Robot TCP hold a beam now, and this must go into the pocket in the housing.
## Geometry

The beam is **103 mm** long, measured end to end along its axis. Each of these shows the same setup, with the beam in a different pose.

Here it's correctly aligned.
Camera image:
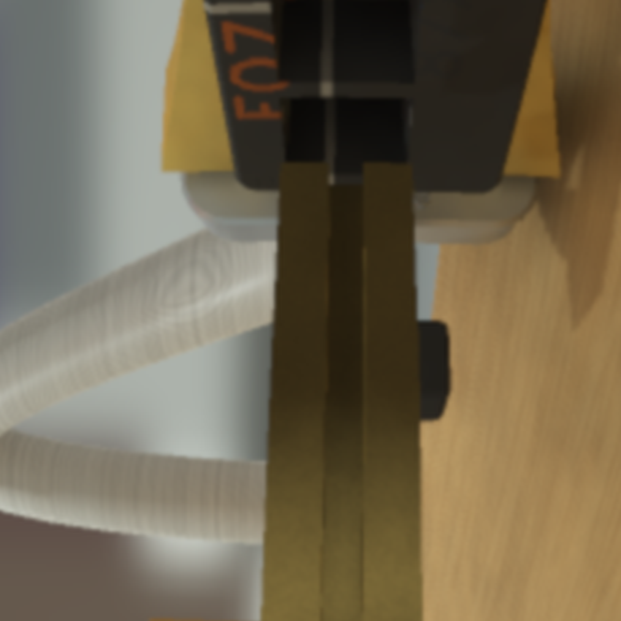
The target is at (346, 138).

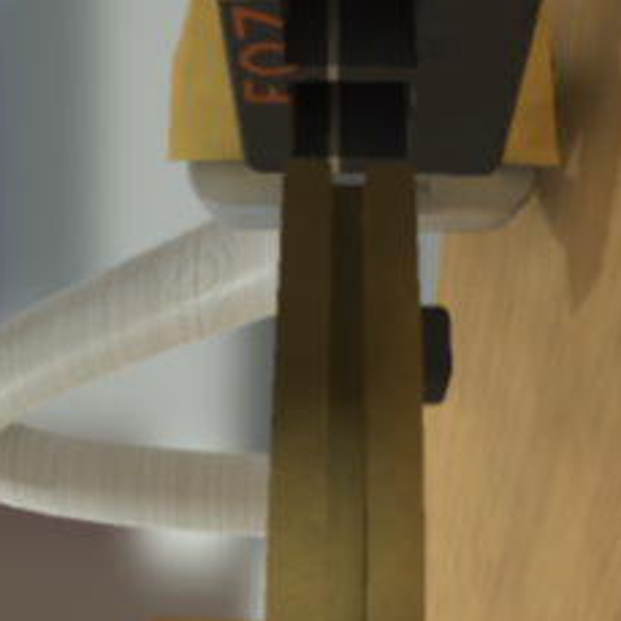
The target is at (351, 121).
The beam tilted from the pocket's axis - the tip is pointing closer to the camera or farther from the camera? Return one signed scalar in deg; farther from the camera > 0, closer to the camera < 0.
0
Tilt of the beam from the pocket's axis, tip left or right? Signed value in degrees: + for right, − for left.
0
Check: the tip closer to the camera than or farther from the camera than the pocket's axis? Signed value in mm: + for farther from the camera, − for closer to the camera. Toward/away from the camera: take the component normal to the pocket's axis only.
-2.3

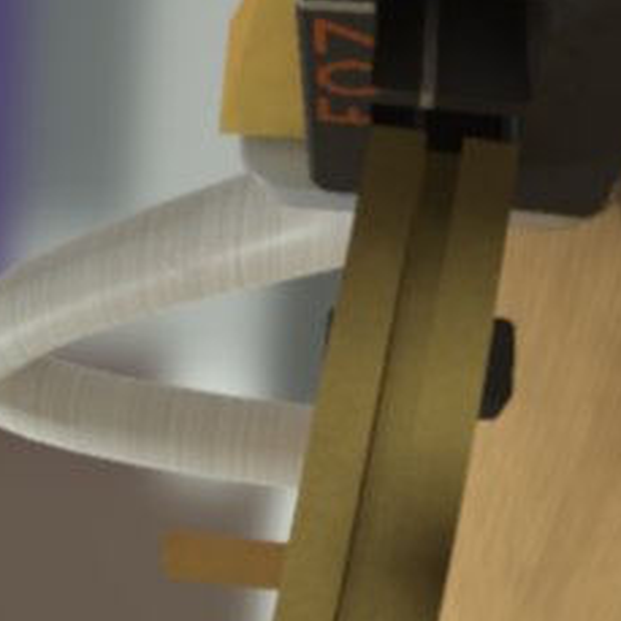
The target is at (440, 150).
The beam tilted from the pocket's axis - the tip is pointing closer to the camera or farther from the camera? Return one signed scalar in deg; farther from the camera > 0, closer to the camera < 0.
-6
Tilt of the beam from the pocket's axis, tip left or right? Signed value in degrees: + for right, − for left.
6
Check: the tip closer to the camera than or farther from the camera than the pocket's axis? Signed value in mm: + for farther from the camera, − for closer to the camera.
-2.1

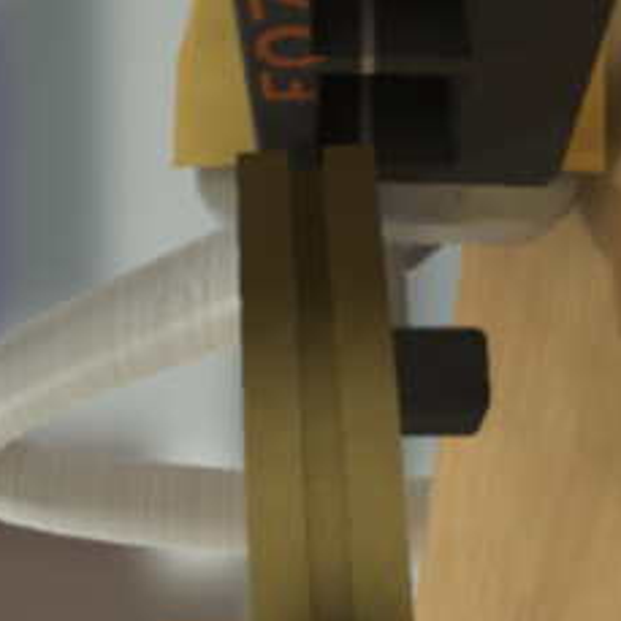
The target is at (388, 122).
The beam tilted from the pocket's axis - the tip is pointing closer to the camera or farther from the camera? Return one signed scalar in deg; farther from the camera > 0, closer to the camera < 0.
-5
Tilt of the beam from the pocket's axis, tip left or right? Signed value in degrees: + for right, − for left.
-4
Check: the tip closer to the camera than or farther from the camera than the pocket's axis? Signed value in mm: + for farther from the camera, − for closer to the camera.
10.2

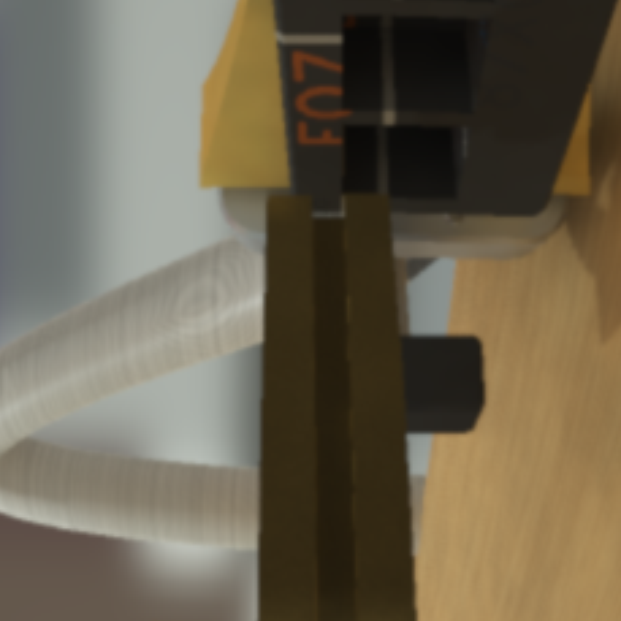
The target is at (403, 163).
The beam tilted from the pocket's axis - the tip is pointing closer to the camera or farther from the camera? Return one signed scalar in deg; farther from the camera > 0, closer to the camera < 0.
8
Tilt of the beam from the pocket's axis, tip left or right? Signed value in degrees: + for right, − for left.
-2
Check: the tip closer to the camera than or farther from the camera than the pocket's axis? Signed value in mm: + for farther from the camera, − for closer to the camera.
4.4
